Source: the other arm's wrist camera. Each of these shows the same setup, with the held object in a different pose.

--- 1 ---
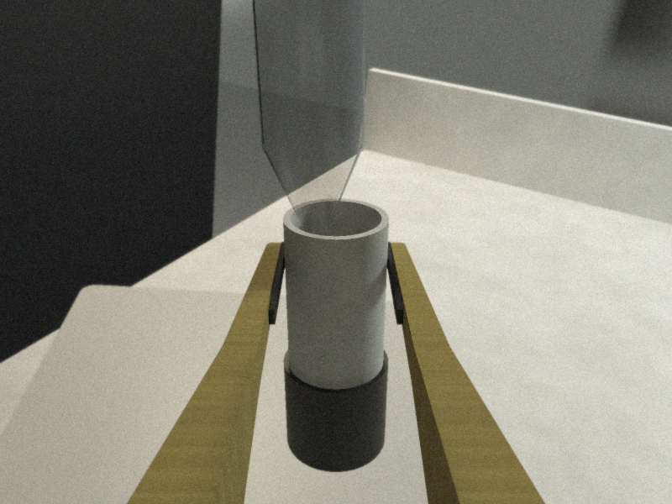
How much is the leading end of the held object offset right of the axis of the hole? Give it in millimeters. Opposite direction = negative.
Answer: -5.0
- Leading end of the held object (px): (316, 229)
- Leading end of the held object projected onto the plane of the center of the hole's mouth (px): (316, 237)

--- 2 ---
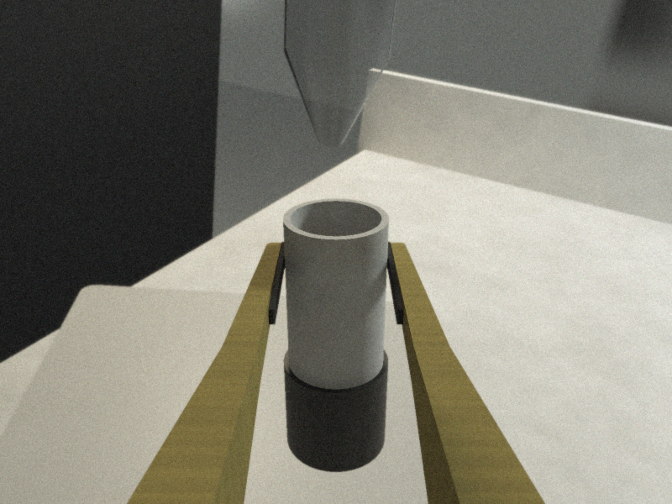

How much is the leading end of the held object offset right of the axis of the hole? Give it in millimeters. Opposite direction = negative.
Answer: -1.3
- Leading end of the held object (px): (330, 141)
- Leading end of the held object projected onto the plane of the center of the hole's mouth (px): (330, 226)

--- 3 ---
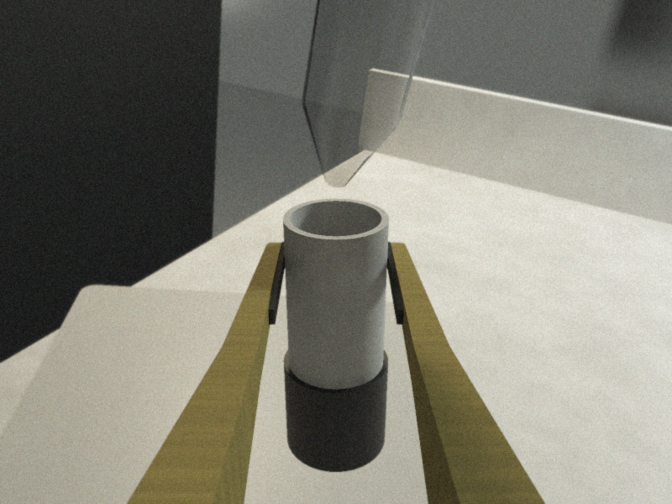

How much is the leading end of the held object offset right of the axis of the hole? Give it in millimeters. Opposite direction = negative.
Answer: 0.0
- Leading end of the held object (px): (336, 180)
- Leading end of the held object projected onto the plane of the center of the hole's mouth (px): (336, 217)

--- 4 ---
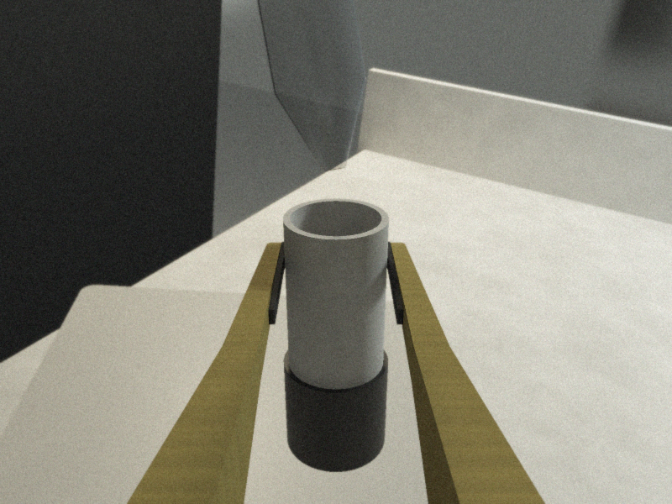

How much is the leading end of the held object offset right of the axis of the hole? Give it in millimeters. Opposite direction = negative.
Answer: -0.4
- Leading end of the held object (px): (334, 169)
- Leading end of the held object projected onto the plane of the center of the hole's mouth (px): (334, 214)
